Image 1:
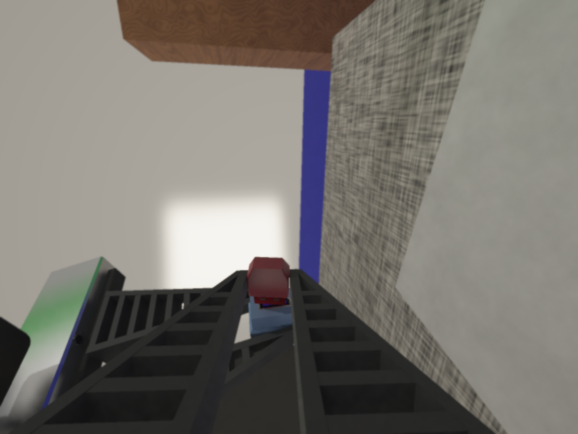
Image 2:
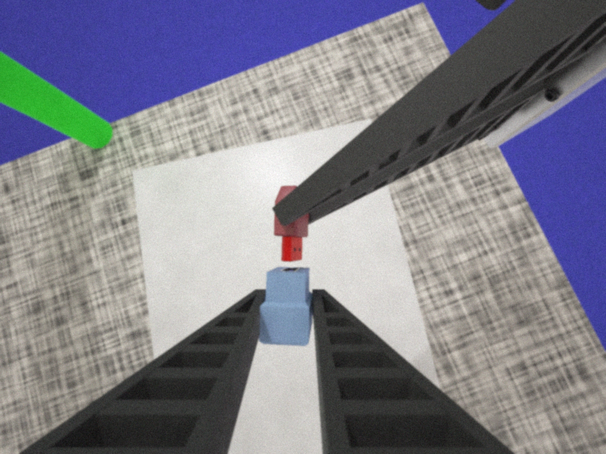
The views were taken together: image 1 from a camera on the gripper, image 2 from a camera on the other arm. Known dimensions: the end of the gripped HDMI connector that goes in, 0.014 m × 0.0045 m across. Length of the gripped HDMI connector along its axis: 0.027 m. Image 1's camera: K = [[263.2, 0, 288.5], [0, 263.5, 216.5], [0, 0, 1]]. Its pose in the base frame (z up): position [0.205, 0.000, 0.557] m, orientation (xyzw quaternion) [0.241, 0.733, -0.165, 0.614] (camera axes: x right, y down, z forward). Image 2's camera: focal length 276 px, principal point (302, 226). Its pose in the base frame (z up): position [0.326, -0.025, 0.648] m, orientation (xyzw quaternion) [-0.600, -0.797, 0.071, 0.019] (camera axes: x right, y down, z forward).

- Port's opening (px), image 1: (274, 302)
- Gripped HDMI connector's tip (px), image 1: (270, 300)
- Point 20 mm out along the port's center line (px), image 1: (273, 277)
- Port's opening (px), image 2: (290, 269)
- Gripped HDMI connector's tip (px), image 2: (291, 260)
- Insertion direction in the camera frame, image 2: [-0.02, 1.00, -0.06]
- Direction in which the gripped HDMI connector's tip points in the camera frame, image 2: [-0.02, 1.00, -0.06]
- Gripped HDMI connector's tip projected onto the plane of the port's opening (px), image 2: (291, 270)
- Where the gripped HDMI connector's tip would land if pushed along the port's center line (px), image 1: (270, 303)
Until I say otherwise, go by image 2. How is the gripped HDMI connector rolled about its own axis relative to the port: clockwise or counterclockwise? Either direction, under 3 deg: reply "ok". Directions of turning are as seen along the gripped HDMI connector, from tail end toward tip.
Clockwise
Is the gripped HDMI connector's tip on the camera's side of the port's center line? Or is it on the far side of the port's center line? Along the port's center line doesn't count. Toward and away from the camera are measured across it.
Camera's side
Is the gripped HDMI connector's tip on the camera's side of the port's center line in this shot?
Yes
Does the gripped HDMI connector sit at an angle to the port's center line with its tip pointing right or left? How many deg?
0 deg
